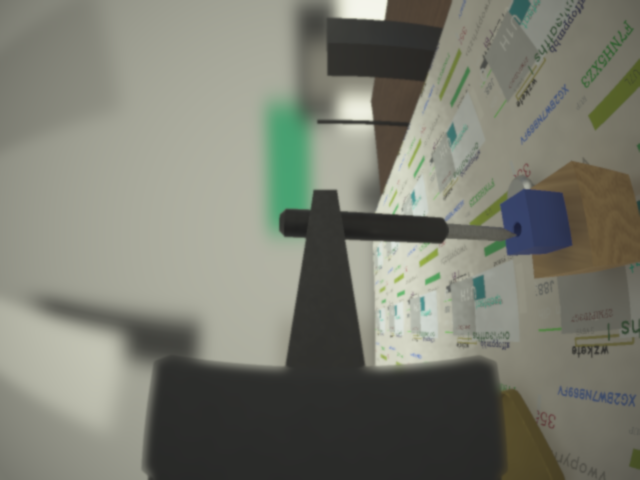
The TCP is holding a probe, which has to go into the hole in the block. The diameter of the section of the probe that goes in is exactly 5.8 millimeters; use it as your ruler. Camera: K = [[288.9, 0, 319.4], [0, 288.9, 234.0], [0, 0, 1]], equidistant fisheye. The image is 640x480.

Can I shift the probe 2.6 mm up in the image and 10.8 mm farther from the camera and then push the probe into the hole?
Not yet. Tilt the probe's rear end 2.6 degrees down in the image and 3.7 degrees farther from the camera, pivoting on its tip. Then make that move, and guide it straight in.
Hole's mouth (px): [516, 229]
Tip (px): [515, 235]
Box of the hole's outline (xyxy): [513, 222, 520, 236]
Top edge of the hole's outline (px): [516, 222]
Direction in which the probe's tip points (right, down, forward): [1.00, 0.05, 0.04]
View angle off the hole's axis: 52.1 degrees
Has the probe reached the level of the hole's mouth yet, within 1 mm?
No
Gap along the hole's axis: 9.0 mm
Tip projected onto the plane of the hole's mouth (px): [530, 235]
